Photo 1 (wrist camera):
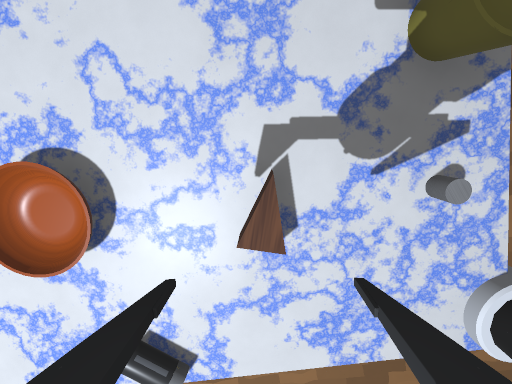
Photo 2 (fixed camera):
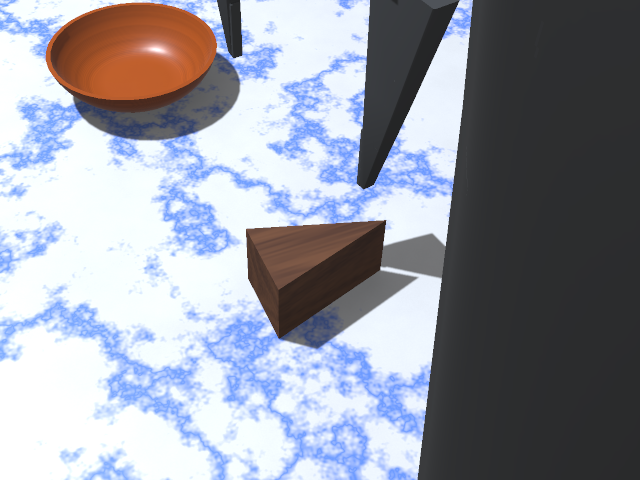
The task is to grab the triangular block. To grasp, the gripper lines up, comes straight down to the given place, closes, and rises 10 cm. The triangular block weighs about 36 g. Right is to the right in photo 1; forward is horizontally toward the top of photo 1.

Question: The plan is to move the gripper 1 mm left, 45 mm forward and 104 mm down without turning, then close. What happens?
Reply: It's held firmly, and lifts cleanly.
